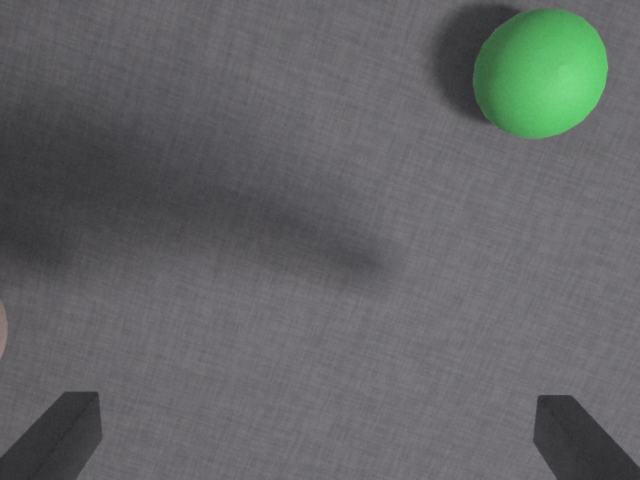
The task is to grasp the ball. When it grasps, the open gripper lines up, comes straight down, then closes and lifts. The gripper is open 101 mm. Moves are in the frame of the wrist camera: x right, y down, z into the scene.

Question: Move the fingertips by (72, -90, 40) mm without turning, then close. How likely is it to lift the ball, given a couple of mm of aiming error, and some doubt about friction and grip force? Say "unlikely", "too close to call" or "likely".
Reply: likely
